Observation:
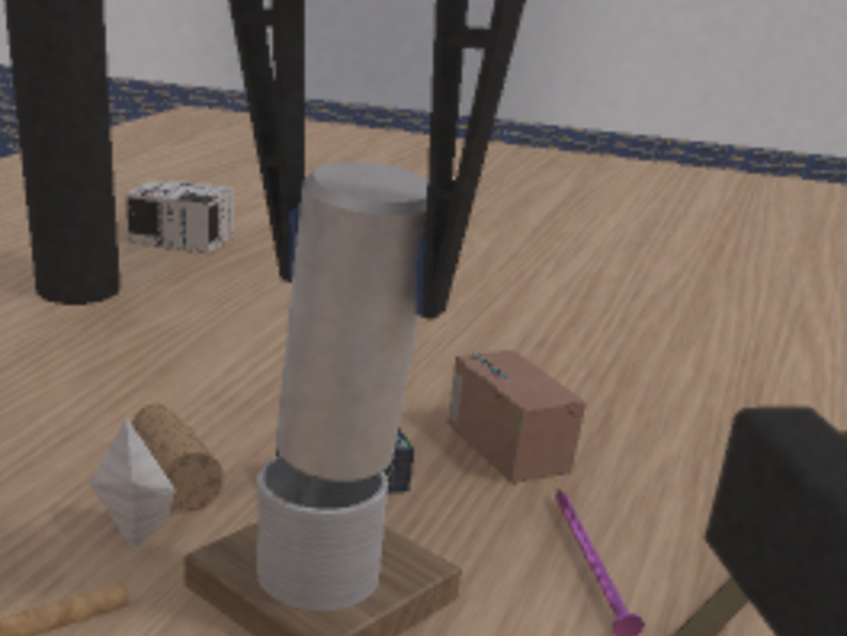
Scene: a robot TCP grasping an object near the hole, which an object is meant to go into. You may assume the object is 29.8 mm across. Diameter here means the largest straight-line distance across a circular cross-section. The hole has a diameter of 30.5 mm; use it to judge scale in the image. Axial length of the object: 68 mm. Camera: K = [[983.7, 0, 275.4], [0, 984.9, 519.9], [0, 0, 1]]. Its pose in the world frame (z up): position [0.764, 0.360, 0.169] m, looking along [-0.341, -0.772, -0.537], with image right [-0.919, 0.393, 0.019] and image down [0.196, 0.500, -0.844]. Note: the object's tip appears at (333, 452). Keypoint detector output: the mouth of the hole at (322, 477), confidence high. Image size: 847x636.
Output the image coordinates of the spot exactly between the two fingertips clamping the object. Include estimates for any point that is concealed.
(360, 295)
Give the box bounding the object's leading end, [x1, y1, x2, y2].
[282, 426, 383, 481]
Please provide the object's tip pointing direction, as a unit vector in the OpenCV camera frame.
[-0.09, 0.80, 0.59]
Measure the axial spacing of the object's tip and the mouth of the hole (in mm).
8.3 mm
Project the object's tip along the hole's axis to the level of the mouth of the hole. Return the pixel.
(331, 481)
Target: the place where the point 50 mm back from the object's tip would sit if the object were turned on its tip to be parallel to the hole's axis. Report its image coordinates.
(344, 257)
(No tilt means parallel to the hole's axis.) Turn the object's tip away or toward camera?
toward
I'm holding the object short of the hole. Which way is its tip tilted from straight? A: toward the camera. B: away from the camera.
B
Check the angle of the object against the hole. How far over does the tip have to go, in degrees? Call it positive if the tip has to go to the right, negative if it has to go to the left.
+4°
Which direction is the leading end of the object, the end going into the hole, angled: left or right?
left
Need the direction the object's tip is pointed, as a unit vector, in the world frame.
[0.04, -0.09, -0.99]
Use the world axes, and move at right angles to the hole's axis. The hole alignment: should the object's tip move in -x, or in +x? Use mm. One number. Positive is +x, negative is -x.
+1.3
